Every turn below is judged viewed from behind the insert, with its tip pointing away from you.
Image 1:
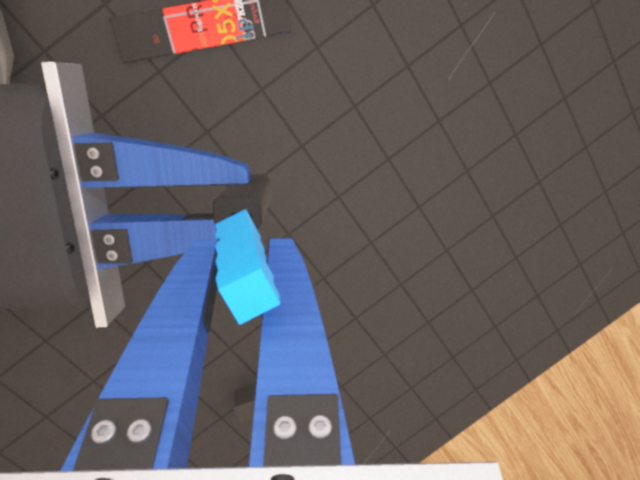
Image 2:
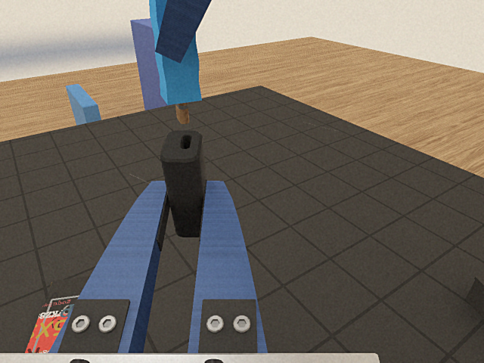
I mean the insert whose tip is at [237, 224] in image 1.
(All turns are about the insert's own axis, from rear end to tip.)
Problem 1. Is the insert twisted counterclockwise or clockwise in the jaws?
Counterclockwise
